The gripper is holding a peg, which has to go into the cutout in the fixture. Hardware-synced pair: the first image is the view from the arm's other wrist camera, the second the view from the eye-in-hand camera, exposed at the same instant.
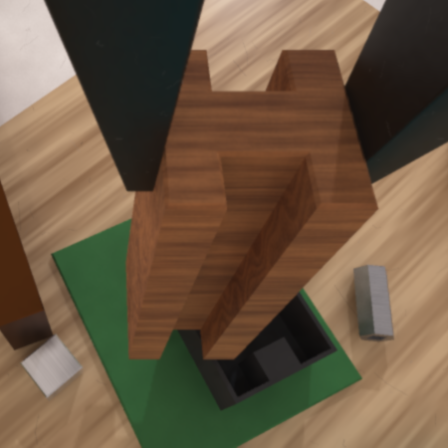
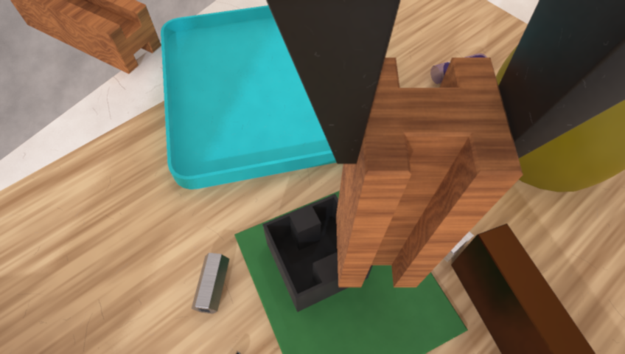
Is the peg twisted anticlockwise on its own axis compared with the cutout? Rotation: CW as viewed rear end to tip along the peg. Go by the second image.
No
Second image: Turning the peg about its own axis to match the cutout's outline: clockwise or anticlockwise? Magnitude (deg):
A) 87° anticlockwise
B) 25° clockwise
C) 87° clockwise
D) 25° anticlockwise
D
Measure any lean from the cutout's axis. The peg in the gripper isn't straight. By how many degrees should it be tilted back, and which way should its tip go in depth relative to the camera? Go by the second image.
3°, tip toward the camera
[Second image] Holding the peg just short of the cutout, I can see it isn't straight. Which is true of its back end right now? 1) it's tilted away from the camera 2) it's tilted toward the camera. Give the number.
2
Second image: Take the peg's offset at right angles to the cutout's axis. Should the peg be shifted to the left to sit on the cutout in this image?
Yes
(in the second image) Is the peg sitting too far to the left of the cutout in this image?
No
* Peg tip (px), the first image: (177,309)
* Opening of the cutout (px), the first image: (255,322)
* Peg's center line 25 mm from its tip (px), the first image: (186,288)
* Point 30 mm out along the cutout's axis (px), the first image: (276,303)
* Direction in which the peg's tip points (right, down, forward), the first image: [0.00, 0.47, 0.88]
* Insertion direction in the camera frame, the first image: [0.01, 0.42, 0.91]
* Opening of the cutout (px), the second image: (317,242)
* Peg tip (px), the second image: (374,250)
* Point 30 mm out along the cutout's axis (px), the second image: (317,219)
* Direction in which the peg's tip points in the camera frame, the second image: [0.00, 0.47, 0.88]
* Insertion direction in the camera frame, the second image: [-0.01, 0.52, 0.85]
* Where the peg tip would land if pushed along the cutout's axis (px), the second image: (374,251)
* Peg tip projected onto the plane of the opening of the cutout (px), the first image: (176,310)
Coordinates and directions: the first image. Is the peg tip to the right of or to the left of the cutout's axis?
Left
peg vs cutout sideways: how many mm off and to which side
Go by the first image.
32 mm, left
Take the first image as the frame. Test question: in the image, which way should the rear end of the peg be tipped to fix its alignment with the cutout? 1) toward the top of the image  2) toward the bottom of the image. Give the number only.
2
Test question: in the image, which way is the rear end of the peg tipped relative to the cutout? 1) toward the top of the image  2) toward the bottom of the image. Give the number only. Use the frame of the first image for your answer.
1
